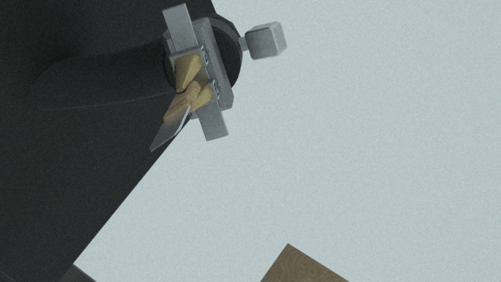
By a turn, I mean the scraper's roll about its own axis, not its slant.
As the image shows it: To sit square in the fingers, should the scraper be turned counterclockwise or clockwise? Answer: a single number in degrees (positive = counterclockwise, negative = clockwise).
-18.9
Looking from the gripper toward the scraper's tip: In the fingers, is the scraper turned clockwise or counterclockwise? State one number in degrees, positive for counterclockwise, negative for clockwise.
-18.9
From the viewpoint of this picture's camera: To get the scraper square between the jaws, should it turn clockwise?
yes
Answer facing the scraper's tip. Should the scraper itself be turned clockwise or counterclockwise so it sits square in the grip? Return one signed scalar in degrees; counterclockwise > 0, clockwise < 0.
-18.9
